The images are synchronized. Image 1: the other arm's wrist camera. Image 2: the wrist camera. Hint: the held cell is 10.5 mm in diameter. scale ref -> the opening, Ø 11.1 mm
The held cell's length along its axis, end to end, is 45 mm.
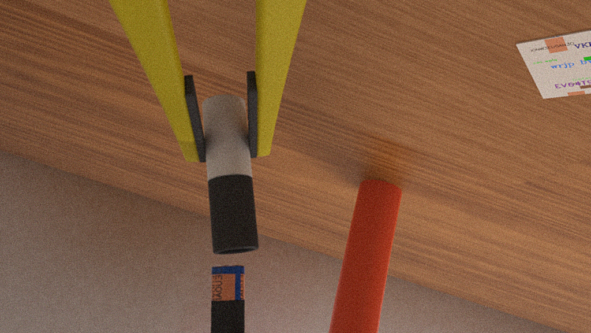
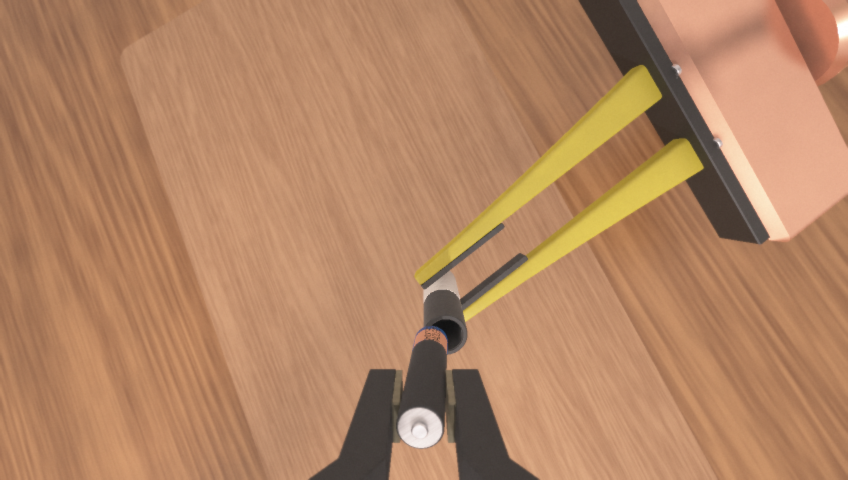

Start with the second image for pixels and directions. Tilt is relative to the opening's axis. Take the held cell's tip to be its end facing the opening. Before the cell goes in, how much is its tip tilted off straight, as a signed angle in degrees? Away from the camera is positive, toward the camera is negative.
+4°
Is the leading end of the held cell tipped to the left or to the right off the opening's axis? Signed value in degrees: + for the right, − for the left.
4
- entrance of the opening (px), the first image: [236, 251]
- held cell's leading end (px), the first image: [228, 265]
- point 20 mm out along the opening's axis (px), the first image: [241, 316]
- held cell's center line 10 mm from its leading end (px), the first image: [227, 298]
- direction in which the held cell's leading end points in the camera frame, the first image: [-0.03, -0.97, 0.25]
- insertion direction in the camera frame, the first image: [-0.12, -0.96, 0.27]
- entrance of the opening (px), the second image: [445, 335]
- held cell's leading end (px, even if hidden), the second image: [431, 340]
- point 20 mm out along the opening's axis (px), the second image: [449, 368]
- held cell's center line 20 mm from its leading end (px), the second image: [427, 372]
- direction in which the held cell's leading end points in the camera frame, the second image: [0.07, -0.18, 0.98]
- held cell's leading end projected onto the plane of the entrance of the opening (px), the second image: [431, 334]
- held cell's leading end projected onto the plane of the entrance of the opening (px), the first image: [227, 253]
